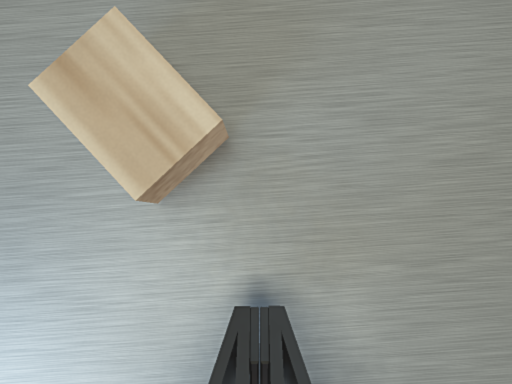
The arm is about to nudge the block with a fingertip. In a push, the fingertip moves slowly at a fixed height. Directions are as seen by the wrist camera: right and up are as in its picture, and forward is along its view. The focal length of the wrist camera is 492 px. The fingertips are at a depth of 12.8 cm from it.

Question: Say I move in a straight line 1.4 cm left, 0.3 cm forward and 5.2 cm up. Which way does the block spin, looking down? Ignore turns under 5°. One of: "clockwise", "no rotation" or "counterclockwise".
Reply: counterclockwise

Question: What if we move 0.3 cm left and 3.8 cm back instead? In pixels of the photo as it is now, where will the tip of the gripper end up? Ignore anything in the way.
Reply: [243, 376]

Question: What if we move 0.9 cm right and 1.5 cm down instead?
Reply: [294, 381]

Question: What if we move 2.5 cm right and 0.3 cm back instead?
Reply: [356, 325]
